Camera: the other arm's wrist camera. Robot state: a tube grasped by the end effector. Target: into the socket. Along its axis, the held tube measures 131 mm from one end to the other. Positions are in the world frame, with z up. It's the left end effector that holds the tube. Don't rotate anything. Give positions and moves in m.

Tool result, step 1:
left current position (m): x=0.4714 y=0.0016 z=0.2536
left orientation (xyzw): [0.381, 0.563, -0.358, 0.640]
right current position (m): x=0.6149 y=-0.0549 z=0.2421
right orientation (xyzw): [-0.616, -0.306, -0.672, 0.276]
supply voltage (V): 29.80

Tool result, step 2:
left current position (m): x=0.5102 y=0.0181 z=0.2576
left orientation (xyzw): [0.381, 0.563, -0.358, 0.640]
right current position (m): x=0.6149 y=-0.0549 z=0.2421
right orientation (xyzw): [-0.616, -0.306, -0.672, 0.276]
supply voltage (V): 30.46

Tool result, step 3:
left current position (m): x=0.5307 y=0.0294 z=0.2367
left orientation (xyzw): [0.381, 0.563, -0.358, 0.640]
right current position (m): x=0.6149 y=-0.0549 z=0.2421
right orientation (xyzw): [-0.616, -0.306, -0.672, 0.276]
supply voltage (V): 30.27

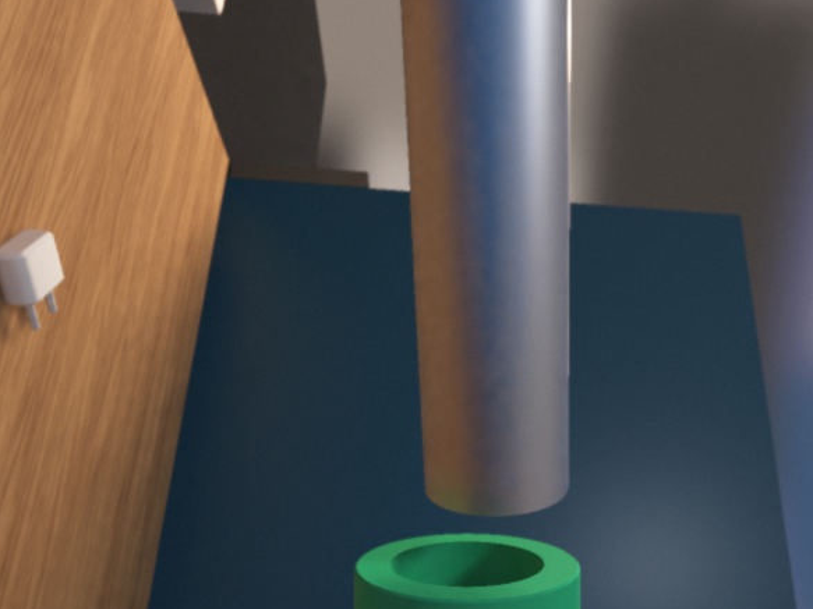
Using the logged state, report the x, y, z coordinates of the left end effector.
x=0.5307 y=0.0294 z=0.2367
